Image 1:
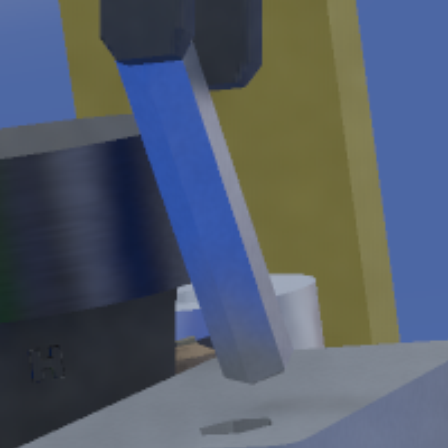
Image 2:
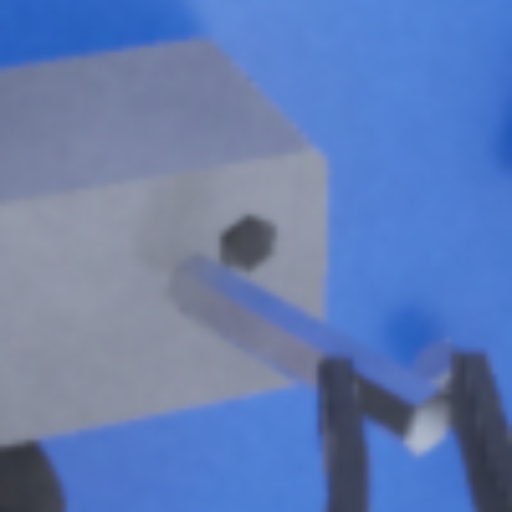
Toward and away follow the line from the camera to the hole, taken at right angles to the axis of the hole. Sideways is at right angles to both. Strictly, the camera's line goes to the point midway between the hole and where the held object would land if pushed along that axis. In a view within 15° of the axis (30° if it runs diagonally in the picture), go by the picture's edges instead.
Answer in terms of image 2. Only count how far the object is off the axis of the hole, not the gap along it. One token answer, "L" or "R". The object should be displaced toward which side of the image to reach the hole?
R
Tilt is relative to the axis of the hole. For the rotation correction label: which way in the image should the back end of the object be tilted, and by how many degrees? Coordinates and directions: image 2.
Left, 18°
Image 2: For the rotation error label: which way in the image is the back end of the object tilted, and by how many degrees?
Right, 18°
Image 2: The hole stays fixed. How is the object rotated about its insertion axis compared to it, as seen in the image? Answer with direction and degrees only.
clockwise 23 degrees
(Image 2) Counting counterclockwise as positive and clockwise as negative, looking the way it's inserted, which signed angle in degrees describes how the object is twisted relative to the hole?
-23°
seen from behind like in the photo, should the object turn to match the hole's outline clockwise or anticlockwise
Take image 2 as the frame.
anticlockwise
